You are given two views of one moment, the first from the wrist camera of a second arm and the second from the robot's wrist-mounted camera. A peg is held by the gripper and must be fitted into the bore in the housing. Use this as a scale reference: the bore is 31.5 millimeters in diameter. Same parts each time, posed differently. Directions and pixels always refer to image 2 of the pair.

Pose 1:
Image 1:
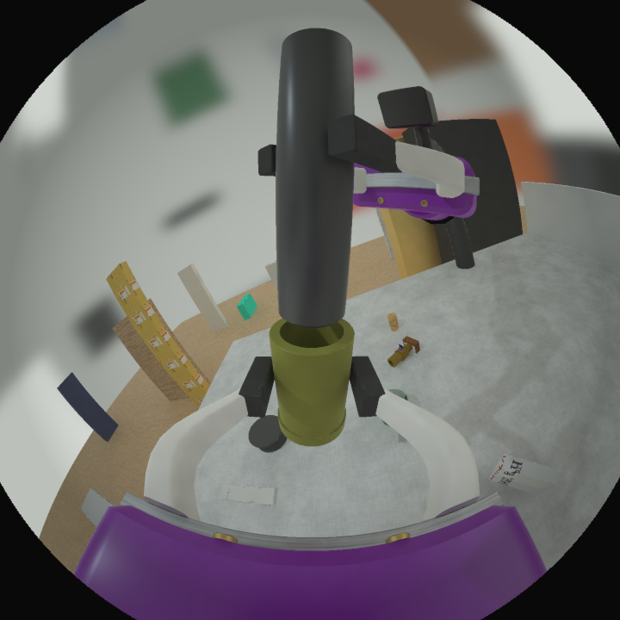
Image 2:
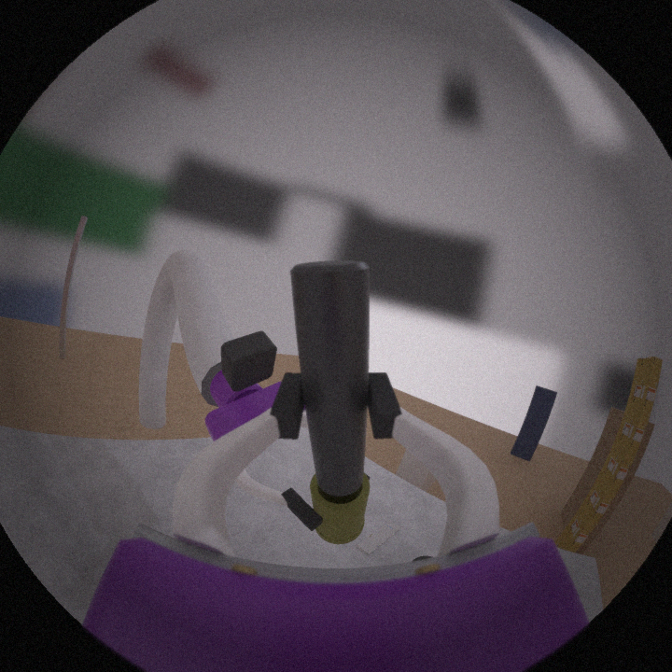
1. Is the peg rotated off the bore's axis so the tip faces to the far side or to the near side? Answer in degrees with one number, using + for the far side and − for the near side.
0
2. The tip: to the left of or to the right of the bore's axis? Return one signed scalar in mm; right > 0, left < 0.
-0.1
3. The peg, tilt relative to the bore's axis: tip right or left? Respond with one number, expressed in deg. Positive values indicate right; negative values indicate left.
2
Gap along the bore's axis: 8.8 mm

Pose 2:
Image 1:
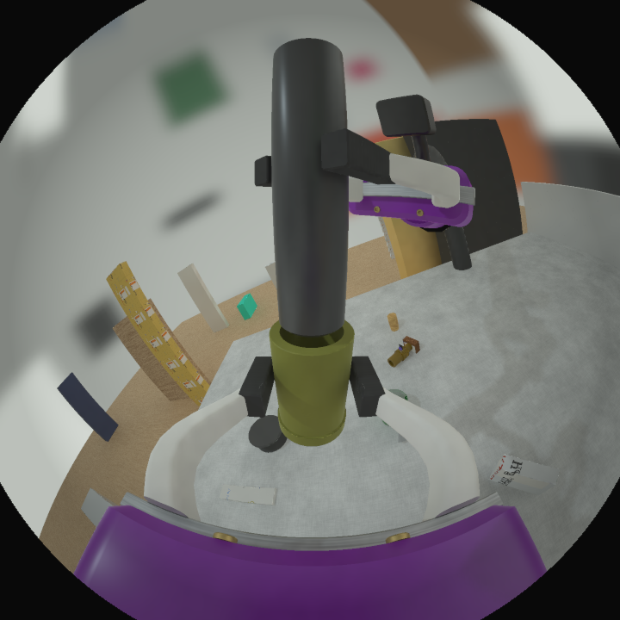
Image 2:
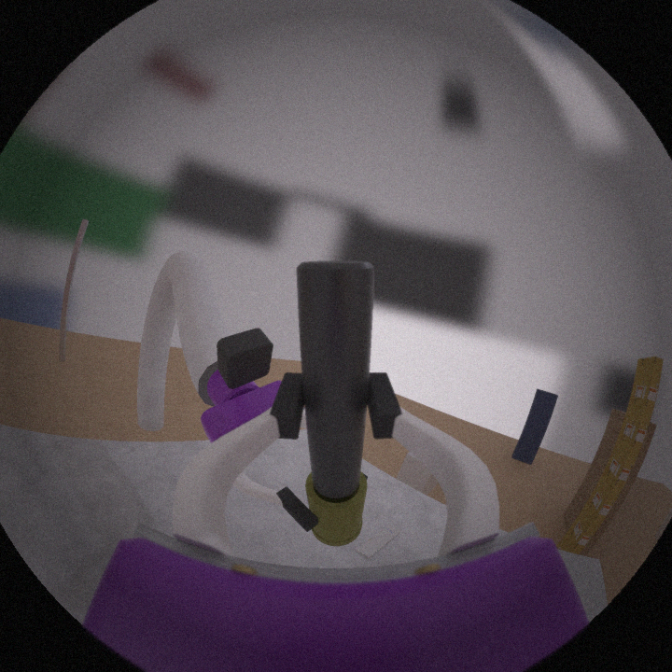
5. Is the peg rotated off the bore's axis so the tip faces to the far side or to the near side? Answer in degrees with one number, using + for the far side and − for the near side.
0
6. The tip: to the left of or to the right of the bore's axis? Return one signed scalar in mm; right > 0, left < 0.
-0.1
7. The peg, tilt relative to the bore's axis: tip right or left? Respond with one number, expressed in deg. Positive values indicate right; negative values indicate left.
0
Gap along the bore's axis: 4.0 mm

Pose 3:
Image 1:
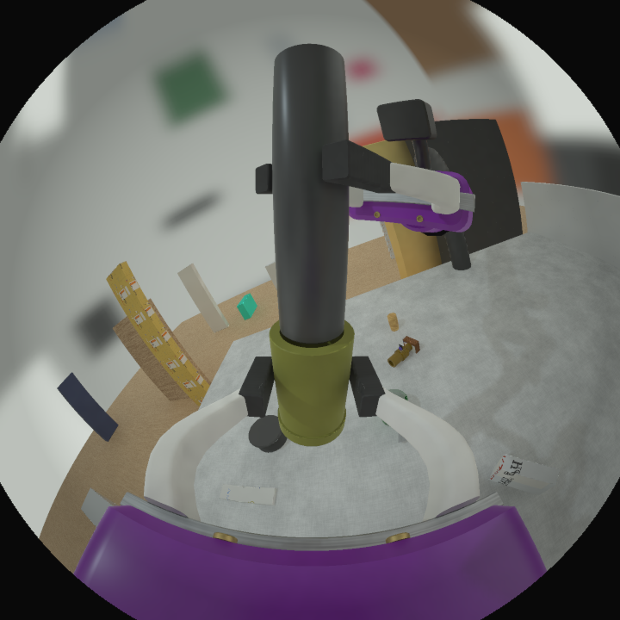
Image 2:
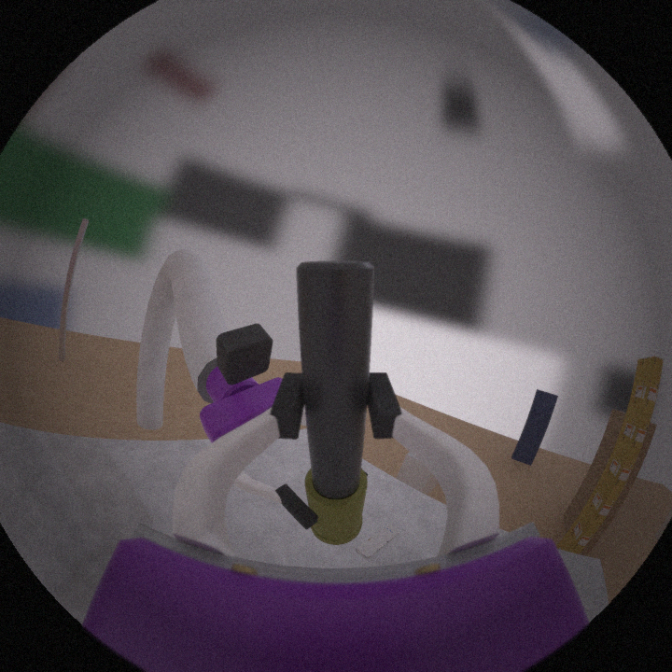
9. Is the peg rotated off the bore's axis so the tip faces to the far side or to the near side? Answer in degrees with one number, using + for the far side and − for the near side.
0
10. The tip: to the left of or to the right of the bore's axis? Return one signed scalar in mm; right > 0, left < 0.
0.1
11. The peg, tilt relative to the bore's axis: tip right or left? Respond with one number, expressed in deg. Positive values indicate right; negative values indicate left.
0
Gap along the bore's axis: 0.2 mm

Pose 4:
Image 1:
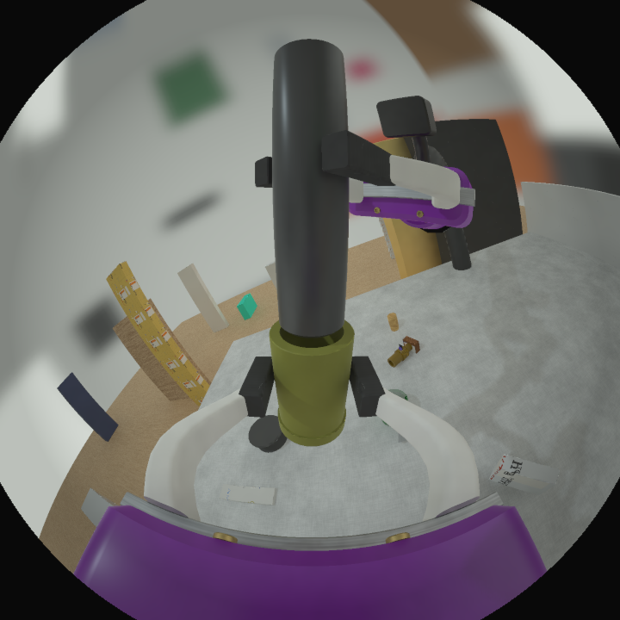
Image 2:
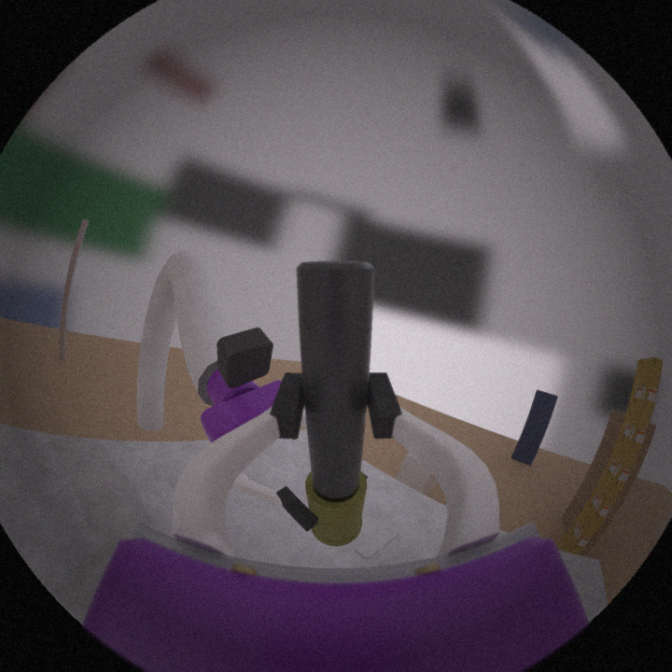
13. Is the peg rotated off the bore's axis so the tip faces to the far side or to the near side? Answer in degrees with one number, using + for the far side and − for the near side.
0
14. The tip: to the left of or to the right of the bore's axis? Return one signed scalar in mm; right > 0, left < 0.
0.0
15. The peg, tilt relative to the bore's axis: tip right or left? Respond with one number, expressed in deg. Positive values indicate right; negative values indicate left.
0
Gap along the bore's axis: 3.5 mm
